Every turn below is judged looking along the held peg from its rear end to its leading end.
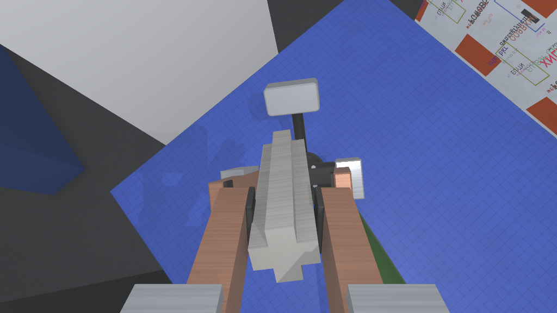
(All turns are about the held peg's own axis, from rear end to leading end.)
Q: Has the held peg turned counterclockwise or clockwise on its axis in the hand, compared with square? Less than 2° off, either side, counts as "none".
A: Counterclockwise
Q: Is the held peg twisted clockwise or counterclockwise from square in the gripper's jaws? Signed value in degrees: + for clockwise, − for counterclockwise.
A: -9
